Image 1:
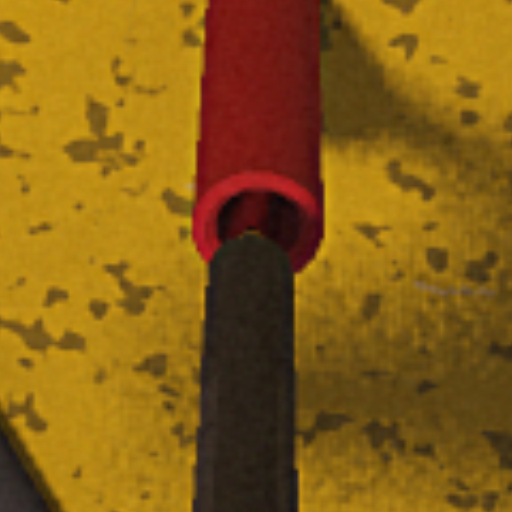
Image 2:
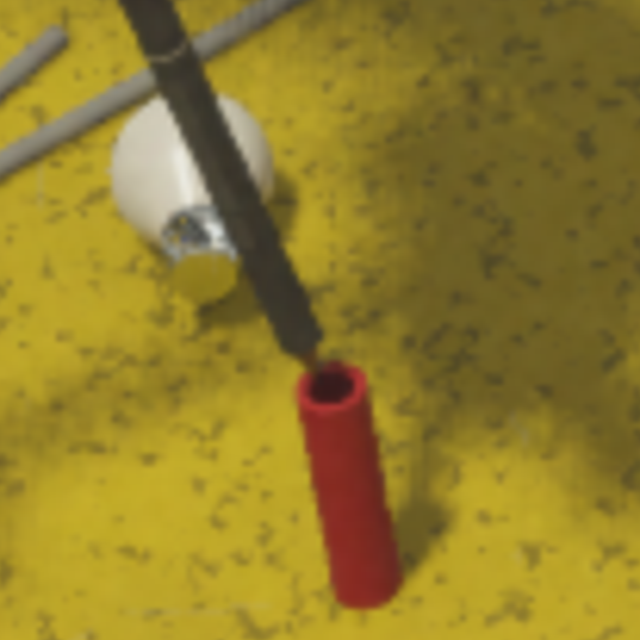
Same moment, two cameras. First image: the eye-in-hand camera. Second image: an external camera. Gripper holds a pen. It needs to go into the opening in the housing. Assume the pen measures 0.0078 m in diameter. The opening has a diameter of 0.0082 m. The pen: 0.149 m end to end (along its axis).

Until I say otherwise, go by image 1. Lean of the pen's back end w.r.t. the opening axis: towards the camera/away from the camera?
towards
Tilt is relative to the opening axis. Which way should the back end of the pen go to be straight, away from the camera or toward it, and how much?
Away from the camera, 11 degrees.
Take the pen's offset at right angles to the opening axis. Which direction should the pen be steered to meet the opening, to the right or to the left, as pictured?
It should be steered to the right.
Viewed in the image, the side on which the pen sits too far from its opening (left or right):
Left
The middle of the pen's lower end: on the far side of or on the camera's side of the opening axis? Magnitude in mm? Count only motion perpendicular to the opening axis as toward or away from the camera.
camera's side, 1.8 mm
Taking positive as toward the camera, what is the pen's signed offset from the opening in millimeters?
+1.8 mm
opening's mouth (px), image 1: x=257, y=231
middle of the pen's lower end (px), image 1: x=250, y=230
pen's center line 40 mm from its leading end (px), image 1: x=246, y=437
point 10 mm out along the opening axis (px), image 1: x=256, y=294
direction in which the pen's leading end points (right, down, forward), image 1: [-0.01, -0.18, 0.98]
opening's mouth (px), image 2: x=330, y=384
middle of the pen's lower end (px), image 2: x=320, y=379
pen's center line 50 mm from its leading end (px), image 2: x=223, y=169
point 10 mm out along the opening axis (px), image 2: x=322, y=340
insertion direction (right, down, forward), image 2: [0.11, 0.84, 0.54]
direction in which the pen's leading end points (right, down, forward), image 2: [0.27, 0.77, 0.58]
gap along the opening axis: 2.5 mm
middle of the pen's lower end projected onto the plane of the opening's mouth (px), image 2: x=322, y=390
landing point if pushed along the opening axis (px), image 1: x=251, y=215
